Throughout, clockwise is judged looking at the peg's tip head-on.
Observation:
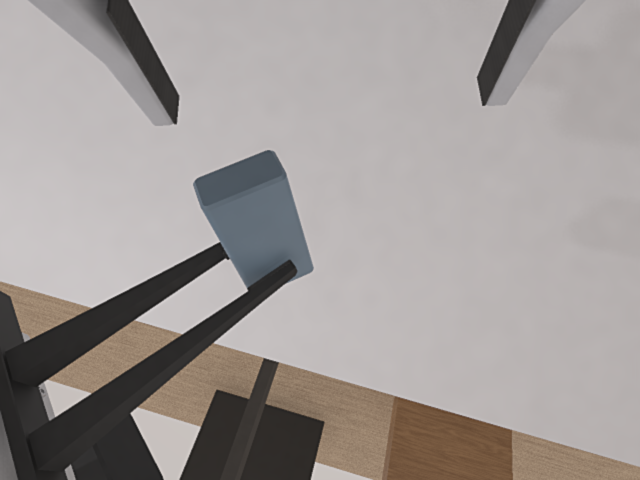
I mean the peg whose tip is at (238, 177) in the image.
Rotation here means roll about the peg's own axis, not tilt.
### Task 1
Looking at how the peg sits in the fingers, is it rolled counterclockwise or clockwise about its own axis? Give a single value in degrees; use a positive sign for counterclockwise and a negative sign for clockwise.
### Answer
-11
